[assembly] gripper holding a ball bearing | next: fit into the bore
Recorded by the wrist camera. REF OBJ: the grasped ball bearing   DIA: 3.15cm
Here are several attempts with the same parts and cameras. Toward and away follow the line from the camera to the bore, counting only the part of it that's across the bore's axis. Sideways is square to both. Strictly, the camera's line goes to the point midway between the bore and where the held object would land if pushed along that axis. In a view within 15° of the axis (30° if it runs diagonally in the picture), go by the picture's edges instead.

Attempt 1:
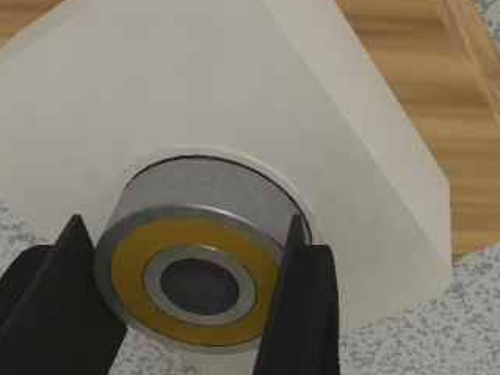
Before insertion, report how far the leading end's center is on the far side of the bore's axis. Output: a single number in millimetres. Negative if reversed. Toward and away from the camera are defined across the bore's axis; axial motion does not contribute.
-0.1
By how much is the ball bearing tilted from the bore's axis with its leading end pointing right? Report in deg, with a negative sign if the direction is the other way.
-2
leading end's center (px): [215, 240]
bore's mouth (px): [217, 238]
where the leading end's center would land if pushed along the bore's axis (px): [216, 237]
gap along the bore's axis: 0.7 mm

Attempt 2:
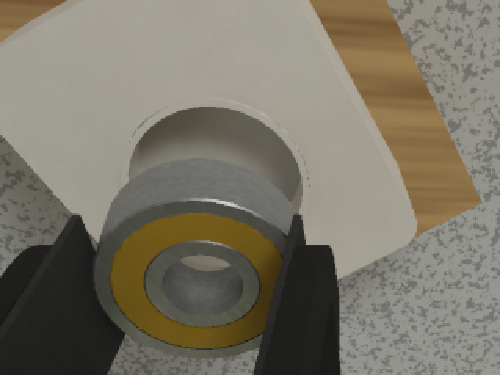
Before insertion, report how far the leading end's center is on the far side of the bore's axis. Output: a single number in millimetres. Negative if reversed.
0.0
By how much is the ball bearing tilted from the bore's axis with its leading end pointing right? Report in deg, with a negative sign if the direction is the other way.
-3
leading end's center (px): [207, 242]
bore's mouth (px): [217, 188]
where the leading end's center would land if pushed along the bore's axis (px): [217, 188]
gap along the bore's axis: 21.7 mm

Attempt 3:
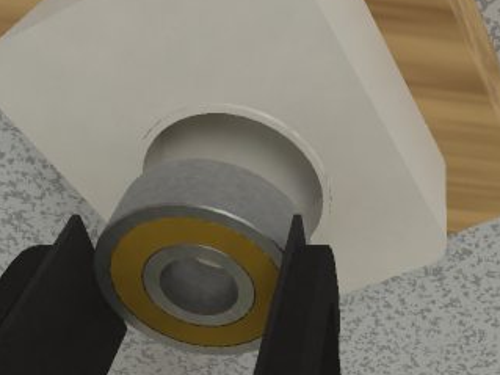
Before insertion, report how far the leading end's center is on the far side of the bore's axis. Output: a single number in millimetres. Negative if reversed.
0.0
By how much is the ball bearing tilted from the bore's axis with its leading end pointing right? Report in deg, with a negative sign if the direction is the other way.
0
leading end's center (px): [216, 240]
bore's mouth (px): [234, 193]
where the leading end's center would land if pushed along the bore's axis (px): [234, 193]
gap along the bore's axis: 13.7 mm

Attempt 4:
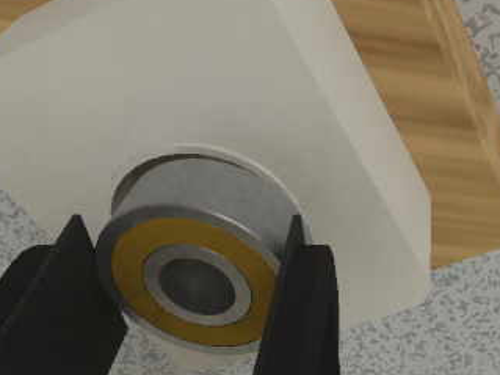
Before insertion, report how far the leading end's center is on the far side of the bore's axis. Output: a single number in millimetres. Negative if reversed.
-3.4
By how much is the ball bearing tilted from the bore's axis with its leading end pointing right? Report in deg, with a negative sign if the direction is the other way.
+4
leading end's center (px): [221, 240]
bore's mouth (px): [207, 234]
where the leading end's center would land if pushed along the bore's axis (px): [226, 225]
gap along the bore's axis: 4.1 mm

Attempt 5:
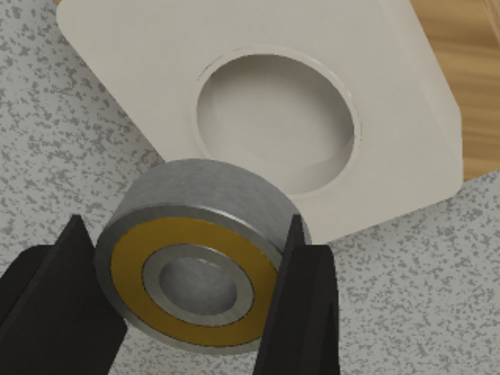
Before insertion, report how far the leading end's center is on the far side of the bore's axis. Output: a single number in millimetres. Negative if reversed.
+1.6
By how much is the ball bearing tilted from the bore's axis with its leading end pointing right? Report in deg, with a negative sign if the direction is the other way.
+1
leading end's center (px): [218, 240]
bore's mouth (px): [276, 129]
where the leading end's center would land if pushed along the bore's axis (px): [260, 130]
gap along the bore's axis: 36.6 mm
